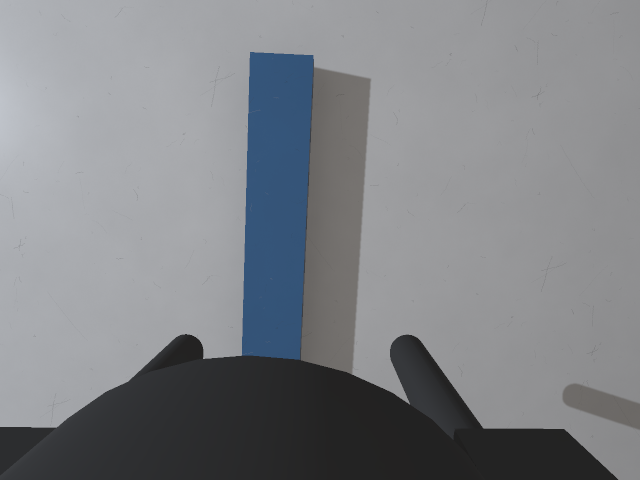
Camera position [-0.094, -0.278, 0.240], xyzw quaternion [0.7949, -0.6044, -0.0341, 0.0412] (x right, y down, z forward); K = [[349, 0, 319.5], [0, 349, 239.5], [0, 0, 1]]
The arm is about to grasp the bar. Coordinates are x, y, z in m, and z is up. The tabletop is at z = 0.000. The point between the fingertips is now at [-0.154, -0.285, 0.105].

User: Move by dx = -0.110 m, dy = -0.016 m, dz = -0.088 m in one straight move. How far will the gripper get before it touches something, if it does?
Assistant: All the way

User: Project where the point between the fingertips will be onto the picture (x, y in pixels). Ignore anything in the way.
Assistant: [286, 451]

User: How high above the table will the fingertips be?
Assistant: 0.017 m
